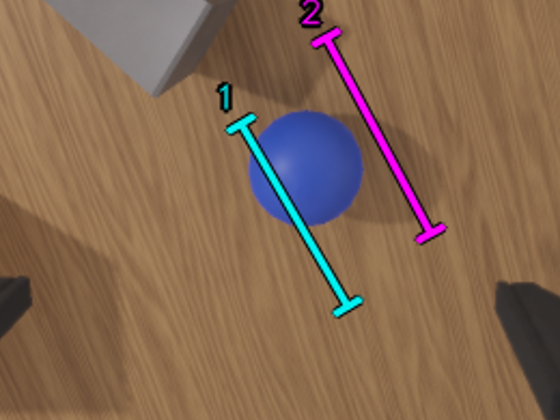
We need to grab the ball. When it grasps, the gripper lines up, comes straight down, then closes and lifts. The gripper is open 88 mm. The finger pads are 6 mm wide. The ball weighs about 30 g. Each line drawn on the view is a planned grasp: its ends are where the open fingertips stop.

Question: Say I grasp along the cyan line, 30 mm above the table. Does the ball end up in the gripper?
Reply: No
